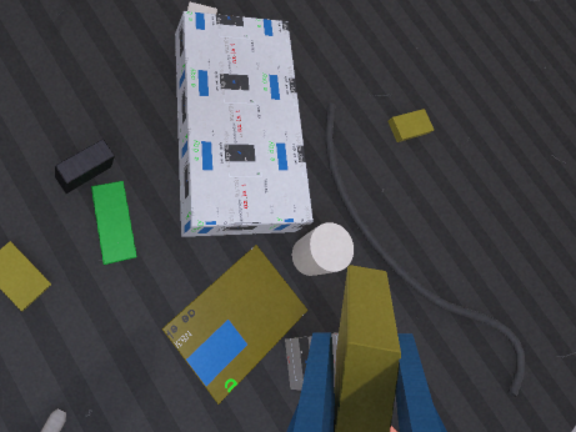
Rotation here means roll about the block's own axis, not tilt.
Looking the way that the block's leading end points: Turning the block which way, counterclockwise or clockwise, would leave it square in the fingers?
Counterclockwise
